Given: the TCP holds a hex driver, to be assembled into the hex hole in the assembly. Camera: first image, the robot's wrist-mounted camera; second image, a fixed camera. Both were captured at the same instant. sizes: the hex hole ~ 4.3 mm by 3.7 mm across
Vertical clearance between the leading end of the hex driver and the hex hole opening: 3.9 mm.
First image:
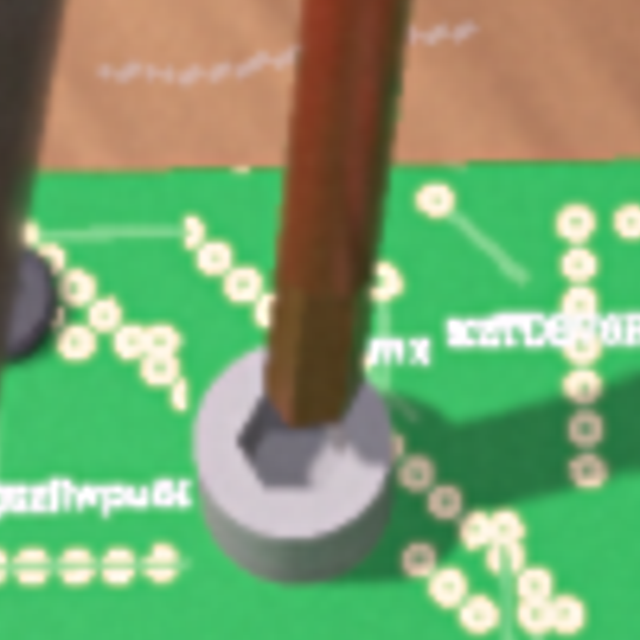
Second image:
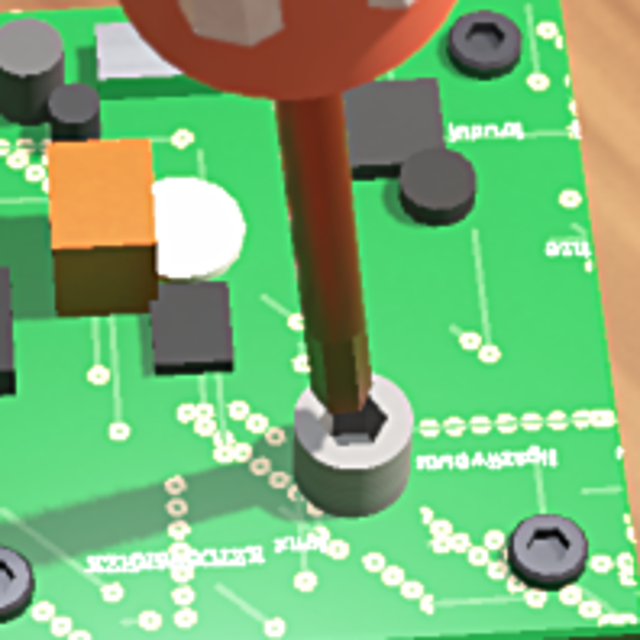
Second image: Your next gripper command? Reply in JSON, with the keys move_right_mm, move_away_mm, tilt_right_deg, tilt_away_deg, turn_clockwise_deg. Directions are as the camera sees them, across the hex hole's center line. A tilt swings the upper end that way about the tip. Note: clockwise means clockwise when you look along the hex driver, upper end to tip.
{"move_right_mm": 0.7, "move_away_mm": 0.6, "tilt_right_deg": 4, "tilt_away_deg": 9, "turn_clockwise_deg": 2}
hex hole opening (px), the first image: (293, 440)
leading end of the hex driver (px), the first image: (311, 389)
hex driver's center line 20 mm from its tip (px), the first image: (345, 102)
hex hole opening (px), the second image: (353, 419)
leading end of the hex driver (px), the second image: (342, 390)
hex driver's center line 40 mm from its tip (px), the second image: (303, 59)
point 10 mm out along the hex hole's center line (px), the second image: (357, 324)
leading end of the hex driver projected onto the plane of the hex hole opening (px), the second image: (340, 427)
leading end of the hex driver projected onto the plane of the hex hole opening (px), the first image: (314, 426)
